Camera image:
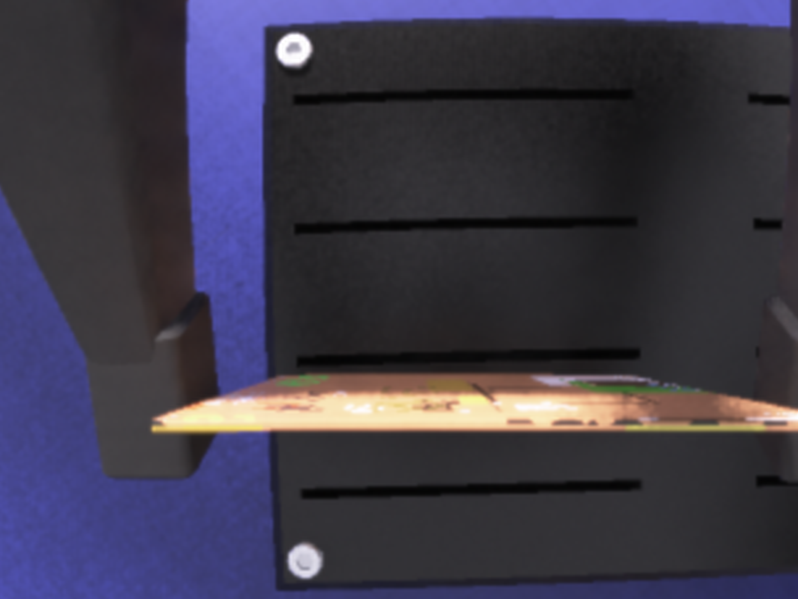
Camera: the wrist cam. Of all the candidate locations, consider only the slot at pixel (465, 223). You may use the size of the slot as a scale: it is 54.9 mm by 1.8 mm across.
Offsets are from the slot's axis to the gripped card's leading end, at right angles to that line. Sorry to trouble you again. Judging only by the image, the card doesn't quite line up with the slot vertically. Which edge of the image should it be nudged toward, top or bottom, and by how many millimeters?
Top, 24 mm
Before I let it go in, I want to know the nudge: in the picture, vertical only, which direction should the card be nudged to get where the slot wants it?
Up
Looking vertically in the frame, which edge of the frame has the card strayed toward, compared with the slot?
The bottom edge
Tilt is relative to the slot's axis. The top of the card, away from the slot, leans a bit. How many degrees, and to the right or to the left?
2° to the right
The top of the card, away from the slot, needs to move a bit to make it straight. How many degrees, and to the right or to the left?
2° to the left
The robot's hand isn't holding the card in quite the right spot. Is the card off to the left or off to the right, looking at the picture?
It's off to the left.
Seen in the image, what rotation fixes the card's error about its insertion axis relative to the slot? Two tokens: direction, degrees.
anticlockwise 2
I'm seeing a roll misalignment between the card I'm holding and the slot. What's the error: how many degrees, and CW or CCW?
2° CW
